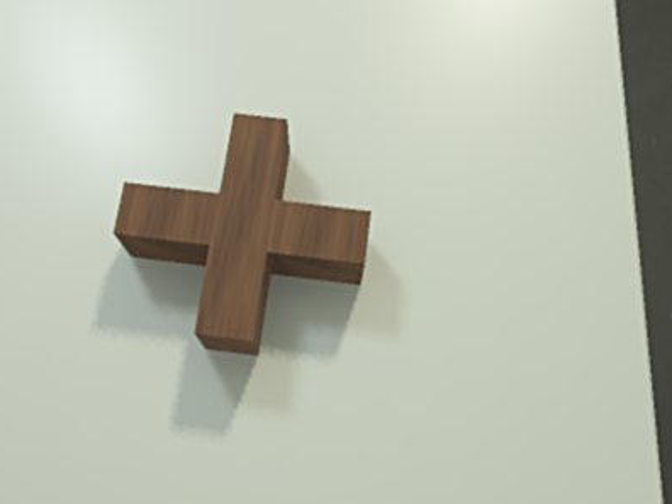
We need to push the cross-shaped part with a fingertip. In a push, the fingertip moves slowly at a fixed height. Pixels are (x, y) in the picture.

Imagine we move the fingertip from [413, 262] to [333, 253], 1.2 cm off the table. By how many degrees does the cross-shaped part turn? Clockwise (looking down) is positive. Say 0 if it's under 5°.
0
